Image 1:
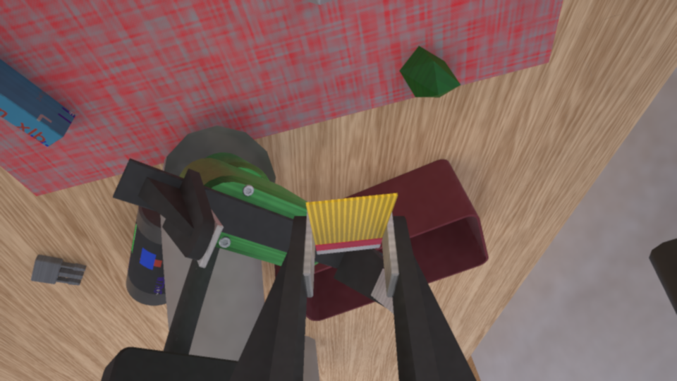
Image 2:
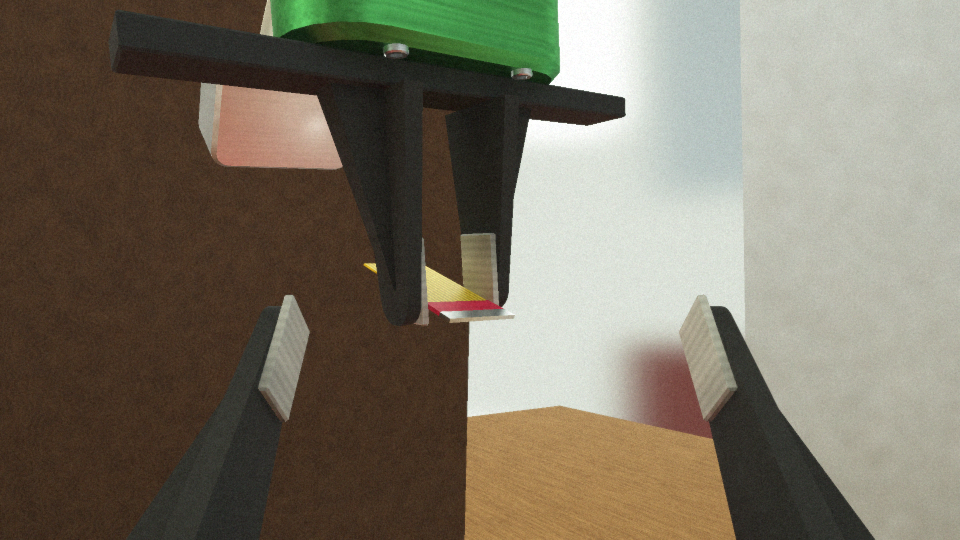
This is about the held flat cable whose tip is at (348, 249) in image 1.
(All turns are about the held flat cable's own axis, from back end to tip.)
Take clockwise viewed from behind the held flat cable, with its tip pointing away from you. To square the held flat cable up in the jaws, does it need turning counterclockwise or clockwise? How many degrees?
Clockwise, 6°
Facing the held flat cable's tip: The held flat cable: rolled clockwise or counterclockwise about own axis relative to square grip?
Clockwise
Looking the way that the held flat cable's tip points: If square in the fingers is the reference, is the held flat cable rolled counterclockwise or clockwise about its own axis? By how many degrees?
Counterclockwise, 6°
